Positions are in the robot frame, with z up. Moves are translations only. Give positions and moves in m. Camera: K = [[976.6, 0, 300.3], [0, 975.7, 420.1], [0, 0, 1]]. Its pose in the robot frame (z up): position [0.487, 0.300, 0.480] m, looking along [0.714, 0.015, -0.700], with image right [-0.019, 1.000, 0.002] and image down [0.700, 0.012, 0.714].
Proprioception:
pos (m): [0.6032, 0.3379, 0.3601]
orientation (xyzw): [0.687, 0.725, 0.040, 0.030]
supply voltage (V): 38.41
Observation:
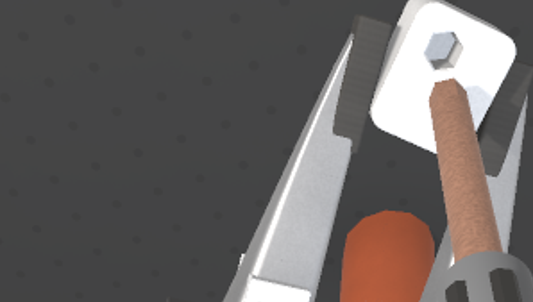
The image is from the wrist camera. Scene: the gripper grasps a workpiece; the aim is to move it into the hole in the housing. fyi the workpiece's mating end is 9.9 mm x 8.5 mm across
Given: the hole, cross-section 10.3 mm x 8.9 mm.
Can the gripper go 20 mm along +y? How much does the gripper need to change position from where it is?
[0.0000, 0.0200, 0.0000]
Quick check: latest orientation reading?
[0.687, 0.725, 0.040, 0.030]
